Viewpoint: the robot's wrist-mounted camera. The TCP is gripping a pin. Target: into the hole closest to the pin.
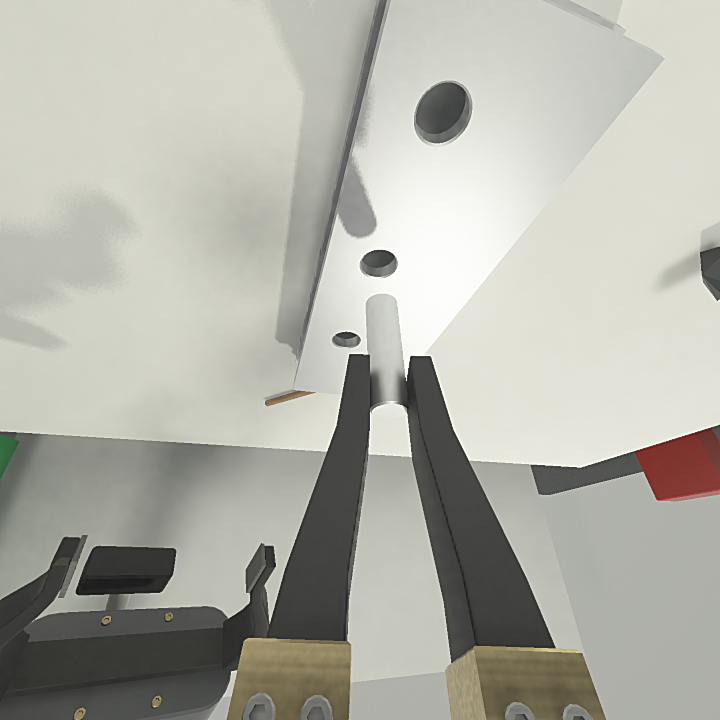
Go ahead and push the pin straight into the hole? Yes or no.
Yes. It's lined up and straight, so push it straight in.
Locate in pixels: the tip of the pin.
(381, 303)
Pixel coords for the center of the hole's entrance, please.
(378, 264)
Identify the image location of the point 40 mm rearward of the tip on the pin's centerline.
(387, 389)
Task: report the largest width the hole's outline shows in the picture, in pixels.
36 px
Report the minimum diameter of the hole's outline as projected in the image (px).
27 px
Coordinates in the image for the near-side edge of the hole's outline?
(377, 250)
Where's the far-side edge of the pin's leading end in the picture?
(381, 312)
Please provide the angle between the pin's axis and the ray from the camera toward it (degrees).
47.2°
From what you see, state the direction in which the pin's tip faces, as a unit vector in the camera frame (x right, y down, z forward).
[-0.02, -0.84, 0.55]
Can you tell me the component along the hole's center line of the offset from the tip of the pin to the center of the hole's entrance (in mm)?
23 mm
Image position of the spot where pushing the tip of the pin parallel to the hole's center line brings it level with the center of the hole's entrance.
(378, 265)
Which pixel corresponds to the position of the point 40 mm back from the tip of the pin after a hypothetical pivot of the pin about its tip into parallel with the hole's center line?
(387, 390)
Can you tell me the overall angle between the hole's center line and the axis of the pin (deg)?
1.3°
